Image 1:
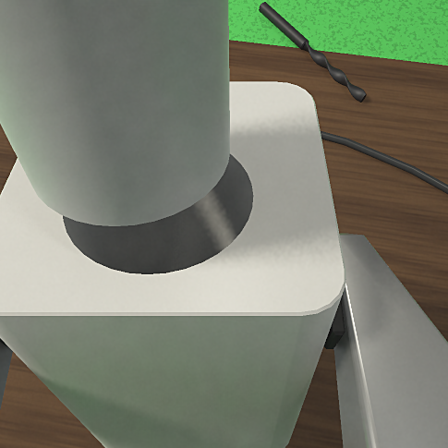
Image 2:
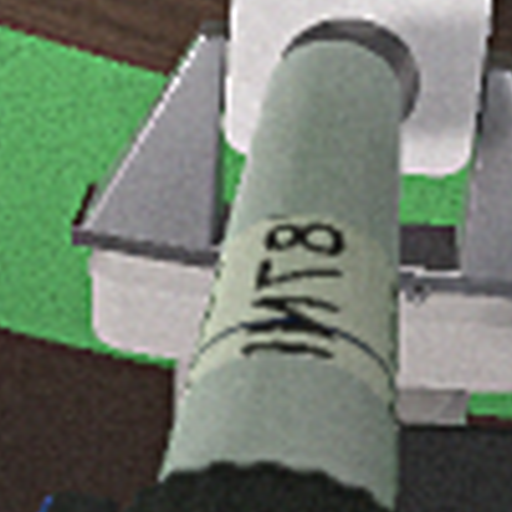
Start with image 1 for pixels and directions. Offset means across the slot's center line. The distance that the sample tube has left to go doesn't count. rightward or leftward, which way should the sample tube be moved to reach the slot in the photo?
rightward

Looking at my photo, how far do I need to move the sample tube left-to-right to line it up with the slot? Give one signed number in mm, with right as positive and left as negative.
+2 mm
